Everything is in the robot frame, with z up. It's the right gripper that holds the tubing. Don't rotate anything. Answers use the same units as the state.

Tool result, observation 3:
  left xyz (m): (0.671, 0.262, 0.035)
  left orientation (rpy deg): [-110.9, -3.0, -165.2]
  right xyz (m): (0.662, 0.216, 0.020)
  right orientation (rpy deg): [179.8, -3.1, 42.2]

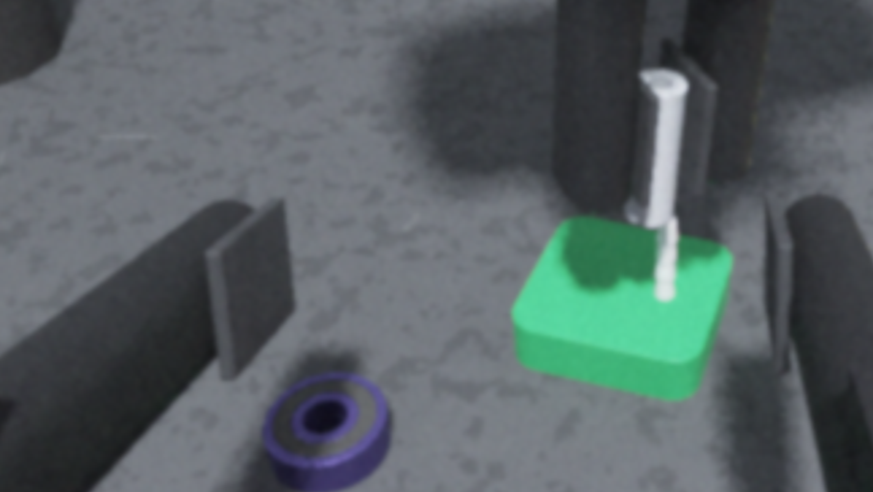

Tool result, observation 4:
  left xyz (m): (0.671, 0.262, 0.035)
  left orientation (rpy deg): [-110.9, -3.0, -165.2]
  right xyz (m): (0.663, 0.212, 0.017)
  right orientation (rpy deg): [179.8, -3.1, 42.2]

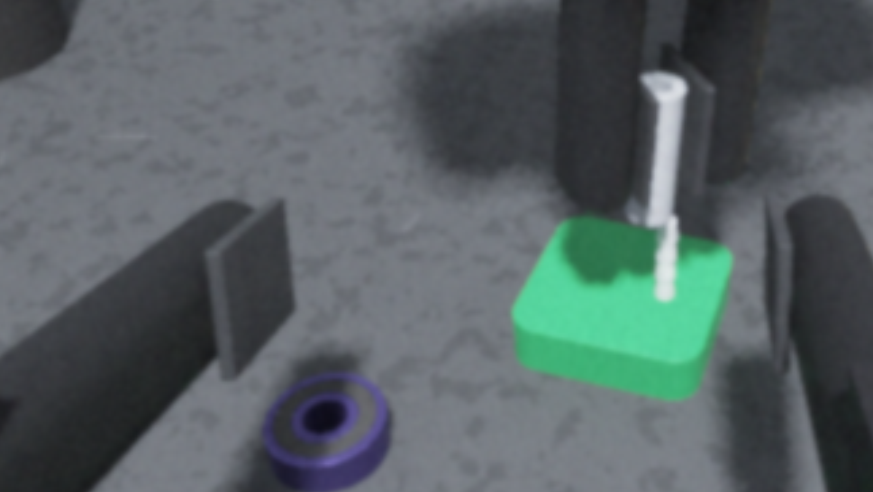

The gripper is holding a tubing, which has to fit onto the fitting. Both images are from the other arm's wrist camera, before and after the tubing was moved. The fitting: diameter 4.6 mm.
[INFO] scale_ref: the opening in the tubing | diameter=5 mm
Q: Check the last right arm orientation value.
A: [179.8, -3.1, 42.2]
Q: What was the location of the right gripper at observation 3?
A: (0.662, 0.216, 0.020)
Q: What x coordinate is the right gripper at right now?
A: 0.663
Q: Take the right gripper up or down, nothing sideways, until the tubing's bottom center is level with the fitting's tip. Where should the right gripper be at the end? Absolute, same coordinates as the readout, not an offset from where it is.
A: (0.663, 0.212, 0.009)
